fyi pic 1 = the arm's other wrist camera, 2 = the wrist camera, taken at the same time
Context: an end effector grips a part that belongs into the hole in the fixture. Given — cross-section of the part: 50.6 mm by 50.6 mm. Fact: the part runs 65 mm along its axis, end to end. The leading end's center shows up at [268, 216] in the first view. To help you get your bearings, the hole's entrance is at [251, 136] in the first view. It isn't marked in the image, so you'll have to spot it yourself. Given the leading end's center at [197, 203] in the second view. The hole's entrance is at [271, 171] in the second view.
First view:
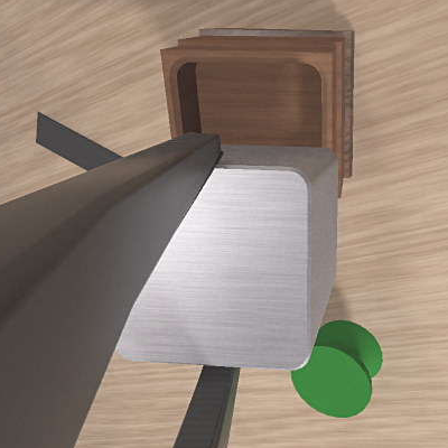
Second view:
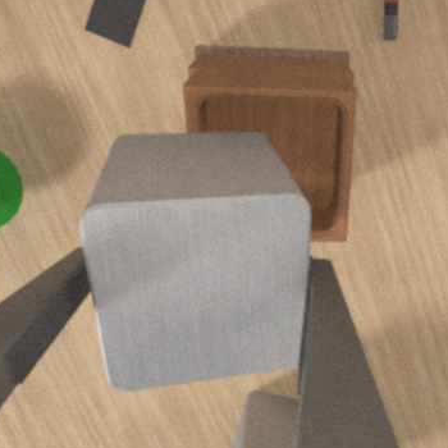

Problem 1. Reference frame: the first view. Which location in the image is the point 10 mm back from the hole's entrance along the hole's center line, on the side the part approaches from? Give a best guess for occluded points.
[245, 143]
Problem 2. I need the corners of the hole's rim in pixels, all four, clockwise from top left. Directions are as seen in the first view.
[172, 62], [320, 64], [322, 204], [189, 201]
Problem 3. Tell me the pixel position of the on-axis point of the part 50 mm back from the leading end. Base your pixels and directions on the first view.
[224, 253]
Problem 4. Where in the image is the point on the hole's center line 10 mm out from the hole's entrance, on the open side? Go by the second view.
[271, 180]
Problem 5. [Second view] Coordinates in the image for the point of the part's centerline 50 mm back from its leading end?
[204, 270]
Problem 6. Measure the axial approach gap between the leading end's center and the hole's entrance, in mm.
14.0 mm
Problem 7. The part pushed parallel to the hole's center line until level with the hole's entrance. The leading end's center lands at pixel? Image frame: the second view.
[202, 188]
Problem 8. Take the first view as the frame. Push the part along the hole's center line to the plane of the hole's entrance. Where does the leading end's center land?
[274, 202]
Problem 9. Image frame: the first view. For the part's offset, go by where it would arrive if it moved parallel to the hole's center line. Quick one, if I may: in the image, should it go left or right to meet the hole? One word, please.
left
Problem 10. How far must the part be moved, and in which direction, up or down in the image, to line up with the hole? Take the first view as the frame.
25.8 mm up
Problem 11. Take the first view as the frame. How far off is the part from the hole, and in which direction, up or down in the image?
25.8 mm down
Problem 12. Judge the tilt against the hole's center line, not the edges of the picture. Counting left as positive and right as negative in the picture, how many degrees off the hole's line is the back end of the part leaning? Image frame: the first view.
3°
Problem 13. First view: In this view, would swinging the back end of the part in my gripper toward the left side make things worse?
Yes
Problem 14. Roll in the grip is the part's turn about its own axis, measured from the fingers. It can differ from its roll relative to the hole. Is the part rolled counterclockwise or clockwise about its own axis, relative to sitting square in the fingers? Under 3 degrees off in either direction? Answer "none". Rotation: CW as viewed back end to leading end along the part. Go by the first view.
none
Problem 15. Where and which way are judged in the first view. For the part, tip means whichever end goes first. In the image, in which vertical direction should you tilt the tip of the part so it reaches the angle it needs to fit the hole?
Up
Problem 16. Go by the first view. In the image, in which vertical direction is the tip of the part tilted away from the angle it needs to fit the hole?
Down
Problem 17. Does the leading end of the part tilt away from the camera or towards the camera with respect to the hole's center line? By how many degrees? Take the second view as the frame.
Away, 5 degrees
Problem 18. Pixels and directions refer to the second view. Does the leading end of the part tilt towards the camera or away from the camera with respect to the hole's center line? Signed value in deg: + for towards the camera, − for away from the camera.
-5
